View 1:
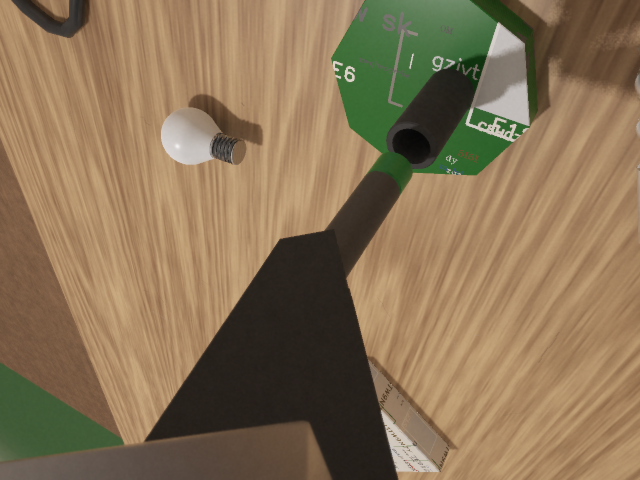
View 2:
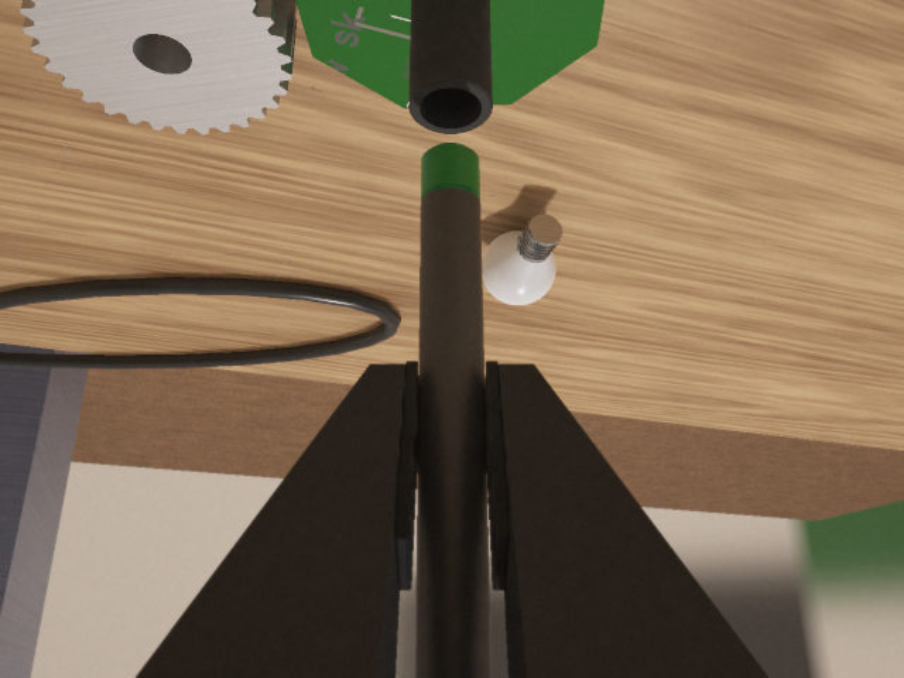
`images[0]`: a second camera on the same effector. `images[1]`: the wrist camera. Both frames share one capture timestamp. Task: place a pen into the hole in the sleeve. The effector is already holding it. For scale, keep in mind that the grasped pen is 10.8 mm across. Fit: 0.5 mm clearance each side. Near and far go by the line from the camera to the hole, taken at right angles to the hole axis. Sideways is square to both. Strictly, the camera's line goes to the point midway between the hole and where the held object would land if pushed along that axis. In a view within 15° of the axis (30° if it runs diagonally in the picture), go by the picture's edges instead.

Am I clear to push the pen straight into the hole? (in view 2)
Yes. It's lined up and straight, so guide it straight in.
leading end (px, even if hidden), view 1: (395, 166)
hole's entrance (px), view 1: (411, 146)
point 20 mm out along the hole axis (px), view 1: (383, 185)
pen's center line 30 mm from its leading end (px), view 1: (349, 233)
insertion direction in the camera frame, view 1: [0.47, -0.62, 0.62]
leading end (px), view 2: (450, 157)
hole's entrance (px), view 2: (450, 109)
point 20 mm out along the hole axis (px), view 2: (450, 198)
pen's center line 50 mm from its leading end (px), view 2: (451, 416)
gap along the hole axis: 10.8 mm
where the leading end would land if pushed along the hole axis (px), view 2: (450, 109)
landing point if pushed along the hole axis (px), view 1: (410, 146)
